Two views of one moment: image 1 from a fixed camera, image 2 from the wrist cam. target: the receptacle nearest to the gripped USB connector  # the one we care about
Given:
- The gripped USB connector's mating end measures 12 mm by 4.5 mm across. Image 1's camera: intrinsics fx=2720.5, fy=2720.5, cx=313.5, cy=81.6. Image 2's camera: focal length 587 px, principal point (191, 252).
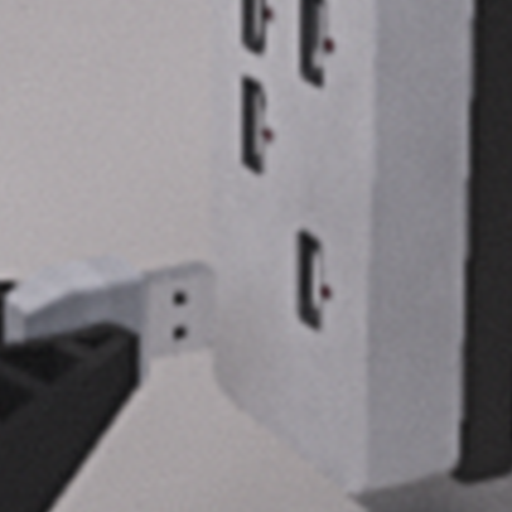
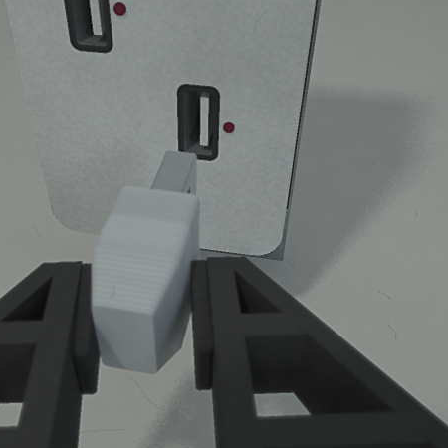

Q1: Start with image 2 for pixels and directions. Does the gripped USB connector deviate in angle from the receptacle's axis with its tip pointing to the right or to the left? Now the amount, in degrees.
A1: right, 1°

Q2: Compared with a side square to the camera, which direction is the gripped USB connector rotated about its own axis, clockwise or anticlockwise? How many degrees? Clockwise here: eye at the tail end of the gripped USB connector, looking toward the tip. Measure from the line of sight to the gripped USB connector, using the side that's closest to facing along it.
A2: anticlockwise, 16°

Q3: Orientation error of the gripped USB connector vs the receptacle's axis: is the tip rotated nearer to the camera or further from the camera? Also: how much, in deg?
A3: 0°

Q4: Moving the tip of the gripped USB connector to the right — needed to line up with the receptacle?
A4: no
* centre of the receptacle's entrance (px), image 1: (309, 280)
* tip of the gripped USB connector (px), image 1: (208, 302)
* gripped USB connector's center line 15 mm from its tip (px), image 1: (114, 322)
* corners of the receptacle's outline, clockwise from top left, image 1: (301, 234), (318, 245), (317, 325), (300, 313)
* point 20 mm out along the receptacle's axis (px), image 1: (189, 305)
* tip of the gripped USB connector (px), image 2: (182, 184)
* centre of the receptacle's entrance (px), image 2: (198, 124)
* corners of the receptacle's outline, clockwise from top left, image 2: (183, 89), (213, 92), (212, 156), (184, 153)
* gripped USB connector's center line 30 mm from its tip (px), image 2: (126, 340)
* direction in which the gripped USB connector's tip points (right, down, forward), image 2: [0.20, -0.68, 0.70]
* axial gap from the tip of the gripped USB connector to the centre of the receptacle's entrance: 17.2 mm
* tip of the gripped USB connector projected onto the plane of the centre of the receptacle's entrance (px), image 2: (202, 124)
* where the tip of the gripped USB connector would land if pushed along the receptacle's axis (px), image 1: (311, 281)
